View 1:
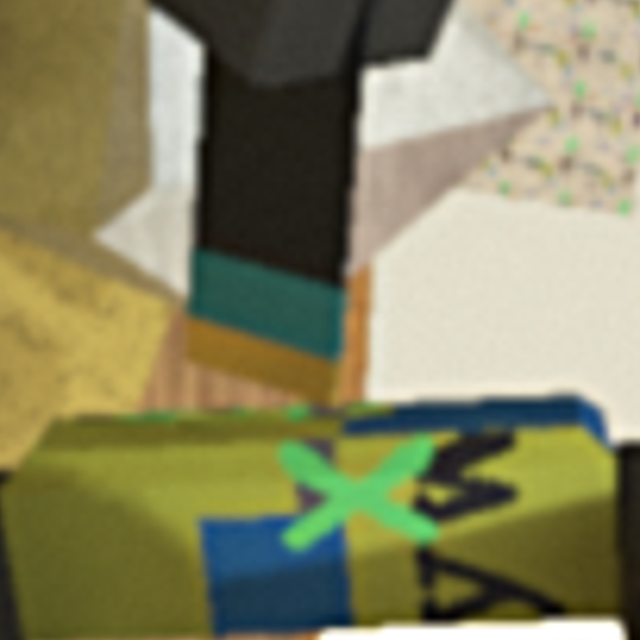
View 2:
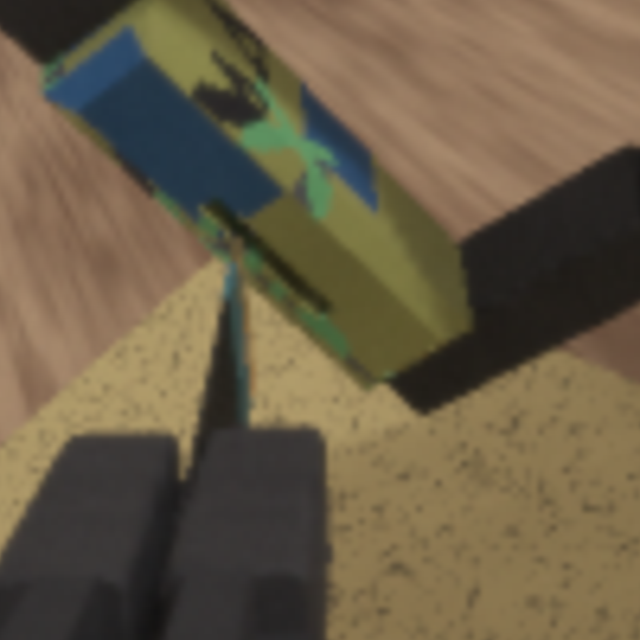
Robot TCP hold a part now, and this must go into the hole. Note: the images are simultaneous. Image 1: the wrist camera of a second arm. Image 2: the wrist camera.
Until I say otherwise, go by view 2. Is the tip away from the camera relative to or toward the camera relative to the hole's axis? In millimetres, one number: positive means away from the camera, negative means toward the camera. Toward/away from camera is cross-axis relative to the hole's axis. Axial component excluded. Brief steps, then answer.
View 2: tip at [245, 311], hole at [270, 261]
View 1: tip at [258, 383], hole at [282, 415]
Let g be the gap along the axis, d the offset away from view 2's camera, and s the offset to the right in view 2
s ≈ -2.7 mm
In view 2 it looks 4.8 mm out along the axis: 0.63 g + 0.78 d + 0.01 s = 4.8
In view 1 it looks 2.9 mm out along the axis: 0.95 g + 0.23 d - 0.22 s = 2.9
Solving: g = 1.2 mm, d = 5.3 mm
Answer: 5.3
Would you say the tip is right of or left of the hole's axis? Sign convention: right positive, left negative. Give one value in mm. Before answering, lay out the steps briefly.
Tip at [245, 311], hole at [270, 261]
Gap along the axis ≈ 1.1 mm
Pushed straight in, it lands at [245, 304]
Its miss has a component of 27.4 px left
Scale that way ≈ 10.22 px/mm
Offset = 27.4 / 10.22 = 2.7 mm
Answer: -2.7
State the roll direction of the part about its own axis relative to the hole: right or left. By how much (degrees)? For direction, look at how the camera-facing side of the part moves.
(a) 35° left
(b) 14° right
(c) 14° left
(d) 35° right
d
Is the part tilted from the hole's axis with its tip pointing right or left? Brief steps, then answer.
Tip at [245, 311]
10 mm back along its center line: [233, 372]
If it were straight, that would be at [248, 381]
The difference has a component of 13.8 px left
At about 10.59 px/mm, that's 13.8 / 10.59 = 1.3 mm
Its tail end leans asin(1.3 / 10) = 7° that way, so its tip points right
Answer: right
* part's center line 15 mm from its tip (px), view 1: [270, 207]
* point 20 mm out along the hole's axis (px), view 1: [257, 171]
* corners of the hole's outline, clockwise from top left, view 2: [203, 209], [216, 199], [334, 310], [321, 318]
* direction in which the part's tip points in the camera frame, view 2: [0.11, -0.66, 0.74]
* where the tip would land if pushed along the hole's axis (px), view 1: [260, 396]
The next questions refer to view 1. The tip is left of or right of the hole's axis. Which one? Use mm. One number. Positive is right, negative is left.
-1.7
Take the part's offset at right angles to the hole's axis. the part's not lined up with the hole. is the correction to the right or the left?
to the right
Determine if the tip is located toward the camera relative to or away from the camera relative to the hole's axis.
away
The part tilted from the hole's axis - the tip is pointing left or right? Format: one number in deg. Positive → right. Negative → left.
-10
